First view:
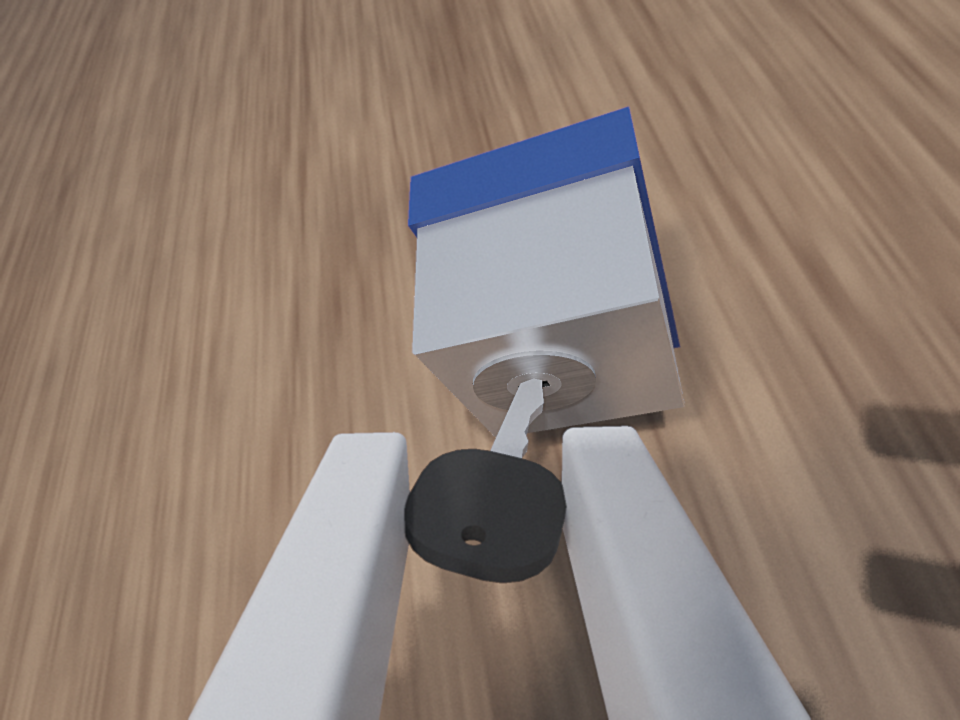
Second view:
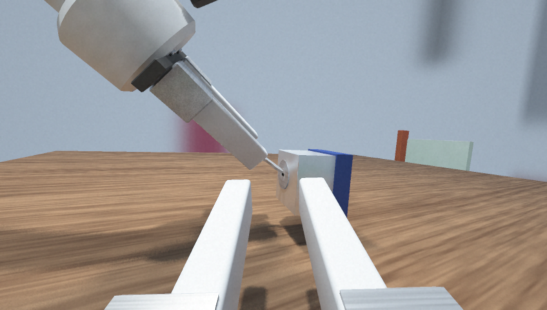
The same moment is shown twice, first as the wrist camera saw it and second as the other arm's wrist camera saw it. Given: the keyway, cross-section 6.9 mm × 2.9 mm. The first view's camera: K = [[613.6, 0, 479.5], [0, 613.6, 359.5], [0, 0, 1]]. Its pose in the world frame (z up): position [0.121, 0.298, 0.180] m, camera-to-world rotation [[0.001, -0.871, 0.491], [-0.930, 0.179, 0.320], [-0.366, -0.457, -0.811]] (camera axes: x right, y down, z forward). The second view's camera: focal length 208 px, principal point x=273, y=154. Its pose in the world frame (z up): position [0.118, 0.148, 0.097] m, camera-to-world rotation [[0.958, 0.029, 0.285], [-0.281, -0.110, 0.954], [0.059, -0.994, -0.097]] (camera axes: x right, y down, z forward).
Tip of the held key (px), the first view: x=537, y=383
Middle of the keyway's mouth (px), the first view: x=534, y=385
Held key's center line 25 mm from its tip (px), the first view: x=509, y=451
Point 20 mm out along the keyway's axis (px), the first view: x=539, y=469
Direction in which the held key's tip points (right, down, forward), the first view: [0.29, -0.48, 0.83]
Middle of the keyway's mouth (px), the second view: x=282, y=174
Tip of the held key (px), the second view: x=282, y=172
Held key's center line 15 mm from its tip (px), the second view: x=269, y=162
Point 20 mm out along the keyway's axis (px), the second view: x=262, y=174
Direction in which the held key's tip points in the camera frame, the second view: [0.78, 0.59, 0.21]
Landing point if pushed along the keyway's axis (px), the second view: x=283, y=172
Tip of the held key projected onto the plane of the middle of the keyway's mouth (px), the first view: x=536, y=379
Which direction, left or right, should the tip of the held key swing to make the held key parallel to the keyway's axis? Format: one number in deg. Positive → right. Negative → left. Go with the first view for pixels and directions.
-14
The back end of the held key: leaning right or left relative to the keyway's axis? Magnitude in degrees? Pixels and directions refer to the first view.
Left, 14 deg
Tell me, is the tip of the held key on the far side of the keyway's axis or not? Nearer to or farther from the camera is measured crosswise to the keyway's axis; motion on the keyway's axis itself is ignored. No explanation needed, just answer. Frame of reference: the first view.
No
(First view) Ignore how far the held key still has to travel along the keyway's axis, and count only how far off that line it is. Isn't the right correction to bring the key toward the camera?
No
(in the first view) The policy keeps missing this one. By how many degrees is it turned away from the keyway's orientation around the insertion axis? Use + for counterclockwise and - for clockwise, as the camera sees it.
-21°
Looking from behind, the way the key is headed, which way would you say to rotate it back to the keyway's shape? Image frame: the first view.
Counterclockwise.
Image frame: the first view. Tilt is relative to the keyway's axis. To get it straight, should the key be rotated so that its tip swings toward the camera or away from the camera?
Toward the camera
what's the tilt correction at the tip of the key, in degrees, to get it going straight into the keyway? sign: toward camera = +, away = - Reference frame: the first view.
+32°
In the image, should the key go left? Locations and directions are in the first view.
Yes
